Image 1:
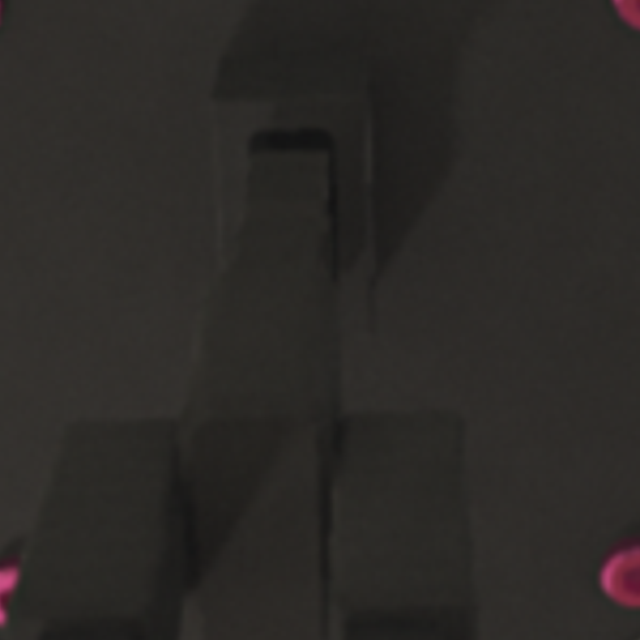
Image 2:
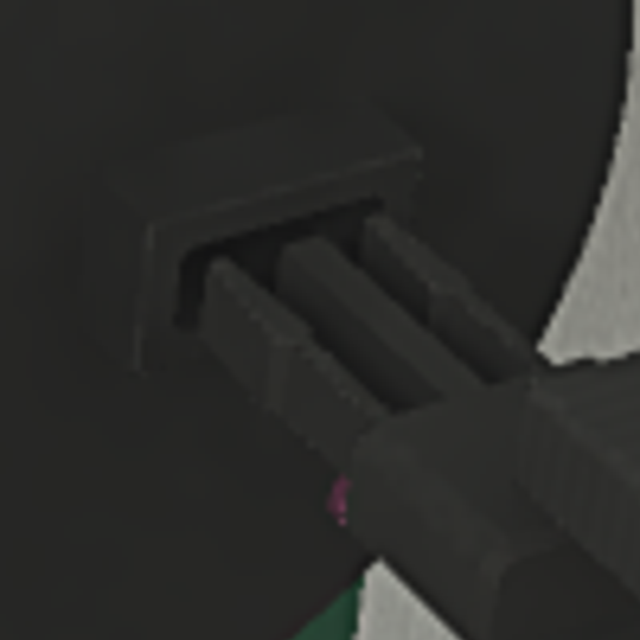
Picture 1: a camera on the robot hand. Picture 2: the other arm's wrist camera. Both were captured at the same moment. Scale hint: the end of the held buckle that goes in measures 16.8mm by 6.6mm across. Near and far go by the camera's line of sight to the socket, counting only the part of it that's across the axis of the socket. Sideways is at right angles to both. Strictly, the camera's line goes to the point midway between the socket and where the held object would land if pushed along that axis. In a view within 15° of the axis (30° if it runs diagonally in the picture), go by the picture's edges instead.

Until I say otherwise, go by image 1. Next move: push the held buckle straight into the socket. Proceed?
Yes. It's lined up and straight, so push it straight in.
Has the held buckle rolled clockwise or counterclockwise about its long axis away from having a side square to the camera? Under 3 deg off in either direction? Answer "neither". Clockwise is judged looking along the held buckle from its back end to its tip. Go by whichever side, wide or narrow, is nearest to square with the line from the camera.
Counterclockwise
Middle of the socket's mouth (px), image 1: (293, 222)
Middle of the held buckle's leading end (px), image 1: (292, 232)
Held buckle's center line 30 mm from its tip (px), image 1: (266, 475)
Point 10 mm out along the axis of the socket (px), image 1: (286, 289)
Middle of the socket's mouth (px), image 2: (280, 263)
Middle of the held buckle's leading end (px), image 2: (292, 275)
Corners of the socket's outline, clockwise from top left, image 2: (181, 250), (387, 192), (375, 277), (171, 336)
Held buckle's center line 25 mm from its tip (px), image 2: (503, 471)
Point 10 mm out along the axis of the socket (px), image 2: (360, 338)
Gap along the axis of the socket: 2 mm
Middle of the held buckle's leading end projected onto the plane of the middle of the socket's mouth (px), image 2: (280, 263)
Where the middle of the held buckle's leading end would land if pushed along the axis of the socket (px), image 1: (293, 222)
